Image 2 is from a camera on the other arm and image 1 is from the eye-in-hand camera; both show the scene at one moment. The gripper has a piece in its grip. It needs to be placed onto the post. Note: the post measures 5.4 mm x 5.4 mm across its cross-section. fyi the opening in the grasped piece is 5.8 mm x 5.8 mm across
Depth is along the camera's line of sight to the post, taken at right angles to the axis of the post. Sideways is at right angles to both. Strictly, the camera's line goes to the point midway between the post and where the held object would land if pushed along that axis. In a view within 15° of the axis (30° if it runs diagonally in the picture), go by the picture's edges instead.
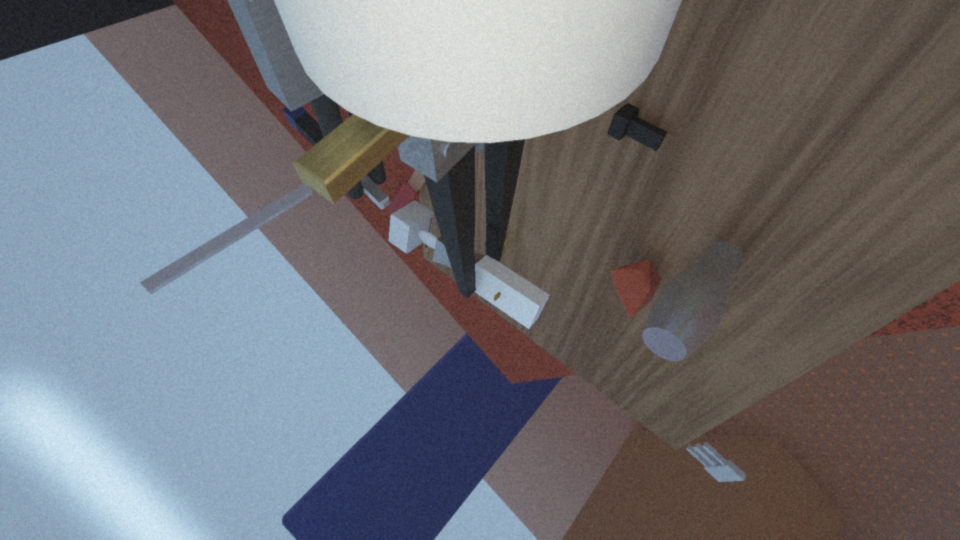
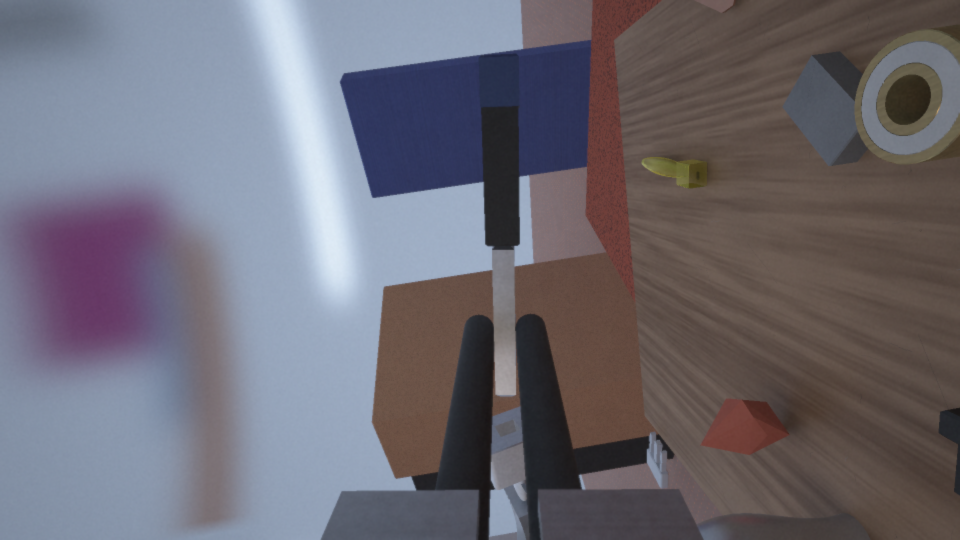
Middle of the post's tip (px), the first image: [386, 204]
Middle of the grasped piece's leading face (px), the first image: [401, 220]
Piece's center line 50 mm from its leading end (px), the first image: [488, 278]
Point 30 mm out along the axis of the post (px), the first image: [426, 244]
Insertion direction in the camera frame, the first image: [-0.68, -0.65, 0.35]
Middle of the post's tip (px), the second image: [506, 393]
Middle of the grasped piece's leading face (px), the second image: [507, 427]
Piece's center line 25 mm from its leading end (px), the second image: [524, 502]
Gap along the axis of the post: 11.4 mm
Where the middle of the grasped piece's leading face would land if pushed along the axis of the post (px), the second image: [506, 390]
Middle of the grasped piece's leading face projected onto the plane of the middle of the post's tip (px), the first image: [386, 205]
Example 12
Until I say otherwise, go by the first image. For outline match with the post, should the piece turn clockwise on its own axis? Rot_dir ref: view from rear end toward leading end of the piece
No
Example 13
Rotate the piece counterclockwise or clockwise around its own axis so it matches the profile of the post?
Counterclockwise
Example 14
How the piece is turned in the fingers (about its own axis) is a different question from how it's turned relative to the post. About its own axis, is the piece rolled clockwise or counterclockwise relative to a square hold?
Clockwise
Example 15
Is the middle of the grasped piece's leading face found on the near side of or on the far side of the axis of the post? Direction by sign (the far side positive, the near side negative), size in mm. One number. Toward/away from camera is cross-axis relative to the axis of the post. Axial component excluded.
1.2
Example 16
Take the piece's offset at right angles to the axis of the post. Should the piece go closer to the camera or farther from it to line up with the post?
Closer
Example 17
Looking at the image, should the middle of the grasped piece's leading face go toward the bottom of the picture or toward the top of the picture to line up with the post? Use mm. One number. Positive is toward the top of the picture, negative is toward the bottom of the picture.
0.3
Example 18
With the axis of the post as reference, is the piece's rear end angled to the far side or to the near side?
Far side
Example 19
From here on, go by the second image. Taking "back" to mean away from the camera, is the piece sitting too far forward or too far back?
too far back
